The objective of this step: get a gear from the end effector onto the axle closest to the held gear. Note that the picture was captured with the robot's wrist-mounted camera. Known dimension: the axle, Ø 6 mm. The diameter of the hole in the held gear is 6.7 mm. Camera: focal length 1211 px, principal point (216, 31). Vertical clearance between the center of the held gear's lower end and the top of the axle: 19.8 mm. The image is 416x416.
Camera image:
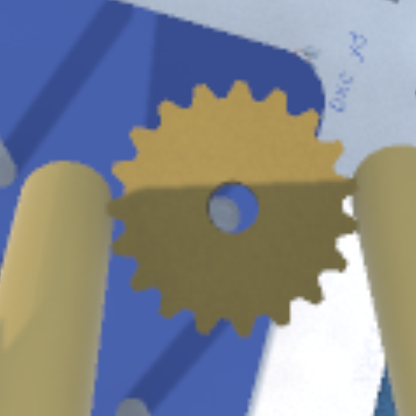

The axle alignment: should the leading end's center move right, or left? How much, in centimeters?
right, 0.09 cm
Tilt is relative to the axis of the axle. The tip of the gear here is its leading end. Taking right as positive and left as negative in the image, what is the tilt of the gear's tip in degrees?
9.1°
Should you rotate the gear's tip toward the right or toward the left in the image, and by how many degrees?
Toward the left, 9.1°
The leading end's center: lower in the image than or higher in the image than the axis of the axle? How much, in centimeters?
higher, 0.05 cm
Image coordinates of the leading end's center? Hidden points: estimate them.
(234, 208)
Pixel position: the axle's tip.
(221, 216)
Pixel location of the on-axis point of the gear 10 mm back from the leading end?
(232, 207)
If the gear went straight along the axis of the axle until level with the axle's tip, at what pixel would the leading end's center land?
(216, 213)
